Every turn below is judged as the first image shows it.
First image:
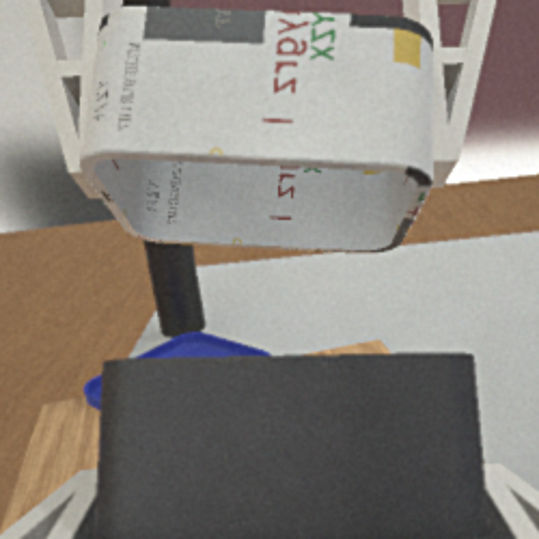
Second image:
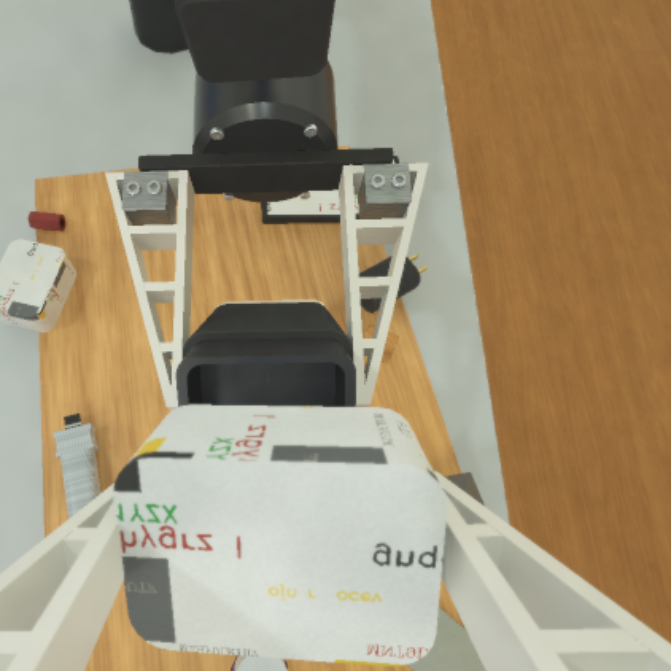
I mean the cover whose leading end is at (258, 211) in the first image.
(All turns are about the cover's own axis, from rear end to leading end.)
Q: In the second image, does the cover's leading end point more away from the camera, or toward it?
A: Away
